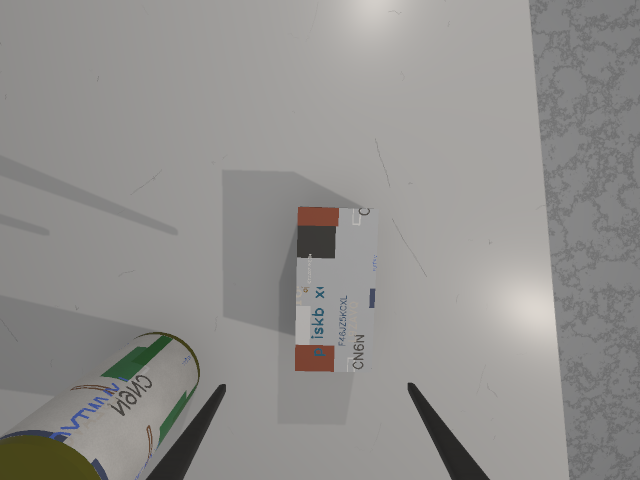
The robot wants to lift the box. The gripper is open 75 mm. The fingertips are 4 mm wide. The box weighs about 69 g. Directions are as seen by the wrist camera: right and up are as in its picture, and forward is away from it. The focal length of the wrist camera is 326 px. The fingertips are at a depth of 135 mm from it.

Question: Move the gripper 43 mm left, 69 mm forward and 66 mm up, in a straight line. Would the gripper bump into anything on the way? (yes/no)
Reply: yes

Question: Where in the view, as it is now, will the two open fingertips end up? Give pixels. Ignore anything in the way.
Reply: [188, 231] and [308, 231]
